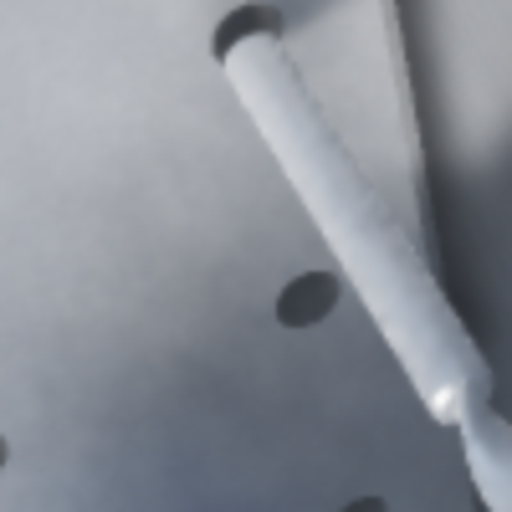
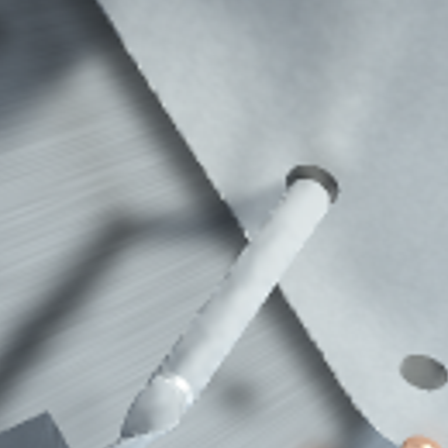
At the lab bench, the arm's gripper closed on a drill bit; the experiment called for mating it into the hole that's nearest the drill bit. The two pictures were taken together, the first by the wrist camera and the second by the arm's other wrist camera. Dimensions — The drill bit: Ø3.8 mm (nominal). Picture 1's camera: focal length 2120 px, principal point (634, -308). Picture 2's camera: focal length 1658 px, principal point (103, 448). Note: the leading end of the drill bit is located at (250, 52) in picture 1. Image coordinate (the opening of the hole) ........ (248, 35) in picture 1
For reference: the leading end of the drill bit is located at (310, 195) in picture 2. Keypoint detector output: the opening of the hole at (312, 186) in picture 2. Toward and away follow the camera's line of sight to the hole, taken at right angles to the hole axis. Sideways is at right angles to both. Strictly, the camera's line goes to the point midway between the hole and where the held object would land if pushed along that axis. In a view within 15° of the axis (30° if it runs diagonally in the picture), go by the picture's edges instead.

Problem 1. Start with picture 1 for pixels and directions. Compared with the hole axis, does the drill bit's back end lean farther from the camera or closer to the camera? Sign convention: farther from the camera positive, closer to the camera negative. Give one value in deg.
9
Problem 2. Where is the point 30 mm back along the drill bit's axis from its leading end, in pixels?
(481, 424)
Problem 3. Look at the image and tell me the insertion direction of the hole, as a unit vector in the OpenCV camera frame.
[-0.51, -0.41, 0.76]
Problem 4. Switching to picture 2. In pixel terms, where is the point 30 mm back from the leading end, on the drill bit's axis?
(159, 407)
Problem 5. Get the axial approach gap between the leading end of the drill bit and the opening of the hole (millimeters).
1.5 mm
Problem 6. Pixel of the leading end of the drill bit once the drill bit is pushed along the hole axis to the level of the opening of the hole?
(316, 184)
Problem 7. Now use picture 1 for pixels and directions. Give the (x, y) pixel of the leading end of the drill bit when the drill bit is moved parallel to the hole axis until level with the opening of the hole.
(241, 39)
